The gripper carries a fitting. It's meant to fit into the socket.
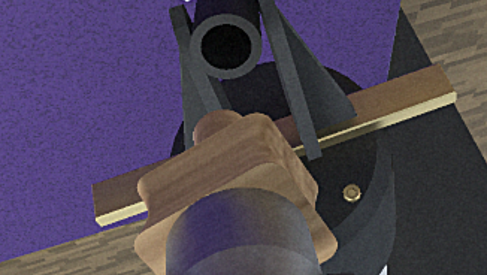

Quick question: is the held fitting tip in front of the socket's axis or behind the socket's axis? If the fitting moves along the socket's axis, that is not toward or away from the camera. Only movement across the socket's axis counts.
Behind

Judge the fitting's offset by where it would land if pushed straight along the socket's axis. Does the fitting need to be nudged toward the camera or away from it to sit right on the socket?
Toward it

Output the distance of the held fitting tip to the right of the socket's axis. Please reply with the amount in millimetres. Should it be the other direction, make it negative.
0

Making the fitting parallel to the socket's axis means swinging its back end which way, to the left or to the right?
Left
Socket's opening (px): (226, 47)
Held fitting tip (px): (221, 132)
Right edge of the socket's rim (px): (251, 48)
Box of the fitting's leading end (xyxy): [194, 109, 247, 154]
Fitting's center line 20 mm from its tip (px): (231, 201)
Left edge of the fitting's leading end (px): (194, 133)
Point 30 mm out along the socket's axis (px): (223, 125)
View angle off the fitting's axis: 34°
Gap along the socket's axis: 20 mm
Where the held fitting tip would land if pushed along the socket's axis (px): (223, 81)
